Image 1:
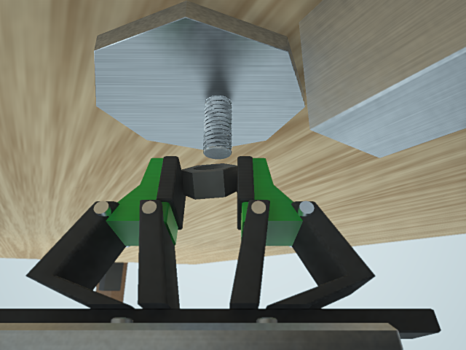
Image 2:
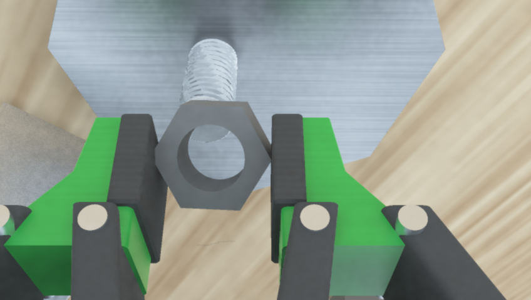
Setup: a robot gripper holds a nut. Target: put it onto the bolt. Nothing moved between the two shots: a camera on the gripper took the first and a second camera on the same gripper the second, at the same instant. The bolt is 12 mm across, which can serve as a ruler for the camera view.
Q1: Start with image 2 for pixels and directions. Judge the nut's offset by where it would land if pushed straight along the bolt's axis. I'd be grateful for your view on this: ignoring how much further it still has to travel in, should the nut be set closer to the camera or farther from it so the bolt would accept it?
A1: closer

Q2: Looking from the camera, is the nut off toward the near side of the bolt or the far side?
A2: Far side

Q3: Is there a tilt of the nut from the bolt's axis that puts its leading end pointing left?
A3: No

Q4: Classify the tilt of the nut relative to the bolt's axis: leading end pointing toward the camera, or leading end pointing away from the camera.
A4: Away
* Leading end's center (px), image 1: (209, 167)
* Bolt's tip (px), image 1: (217, 154)
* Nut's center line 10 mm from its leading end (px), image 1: (211, 192)
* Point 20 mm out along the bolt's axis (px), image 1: (216, 201)
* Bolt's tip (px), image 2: (205, 121)
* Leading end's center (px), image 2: (218, 148)
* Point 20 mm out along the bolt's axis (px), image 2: (197, 188)
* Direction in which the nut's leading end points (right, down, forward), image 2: [0.07, -0.18, 0.98]
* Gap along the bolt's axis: 6.5 mm
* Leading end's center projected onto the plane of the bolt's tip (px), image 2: (220, 128)
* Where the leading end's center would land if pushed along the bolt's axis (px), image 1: (209, 152)
